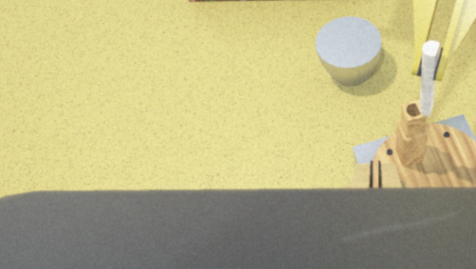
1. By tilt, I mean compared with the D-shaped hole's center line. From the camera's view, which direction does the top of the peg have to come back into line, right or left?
Right
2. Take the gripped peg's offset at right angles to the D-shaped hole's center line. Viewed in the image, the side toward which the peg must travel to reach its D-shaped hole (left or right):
Left
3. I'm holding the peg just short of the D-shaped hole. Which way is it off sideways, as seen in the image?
Right.
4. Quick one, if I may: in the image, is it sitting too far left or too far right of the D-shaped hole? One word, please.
right
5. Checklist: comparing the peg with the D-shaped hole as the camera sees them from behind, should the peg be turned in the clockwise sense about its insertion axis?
No
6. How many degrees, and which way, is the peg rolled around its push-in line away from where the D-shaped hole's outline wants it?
37° clockwise.
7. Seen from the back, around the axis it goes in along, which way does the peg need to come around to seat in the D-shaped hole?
Counterclockwise
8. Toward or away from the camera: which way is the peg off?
Toward the camera
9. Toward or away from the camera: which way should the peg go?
Away from the camera
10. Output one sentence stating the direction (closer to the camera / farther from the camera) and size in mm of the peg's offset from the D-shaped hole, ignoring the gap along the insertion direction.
The peg is 3.0 mm closer to the camera.
